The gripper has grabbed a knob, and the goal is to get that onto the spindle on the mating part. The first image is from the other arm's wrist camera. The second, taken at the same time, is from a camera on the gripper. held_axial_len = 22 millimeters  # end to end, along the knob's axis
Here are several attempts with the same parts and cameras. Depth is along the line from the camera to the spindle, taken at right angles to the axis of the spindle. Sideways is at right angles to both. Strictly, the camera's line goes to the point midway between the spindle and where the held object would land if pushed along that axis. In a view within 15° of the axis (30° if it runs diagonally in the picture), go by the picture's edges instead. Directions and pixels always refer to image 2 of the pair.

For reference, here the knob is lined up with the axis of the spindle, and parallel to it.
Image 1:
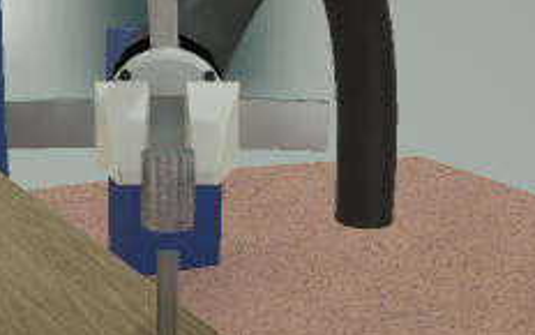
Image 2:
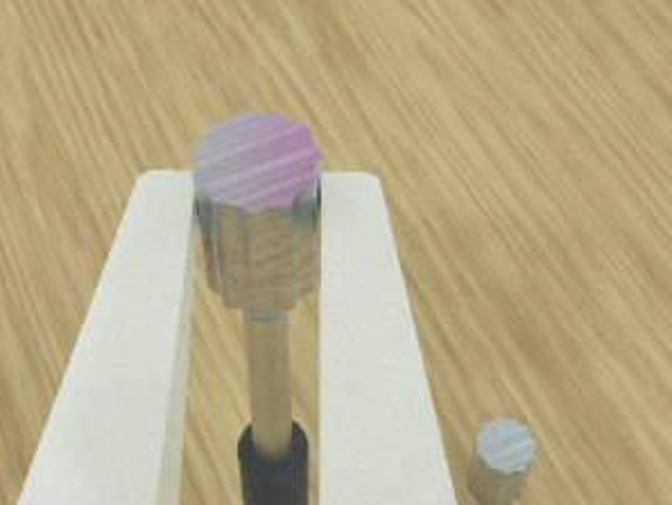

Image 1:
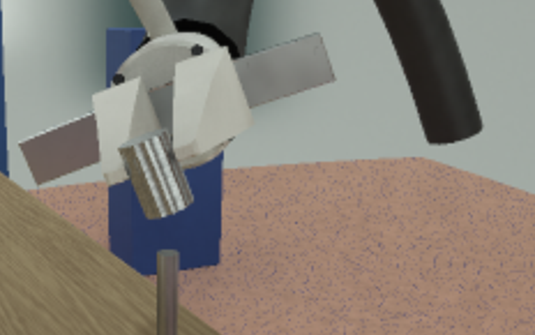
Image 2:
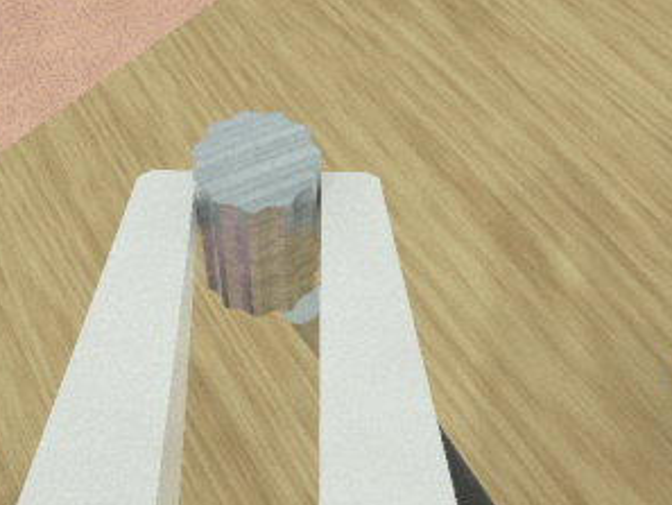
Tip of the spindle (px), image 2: [302, 302]
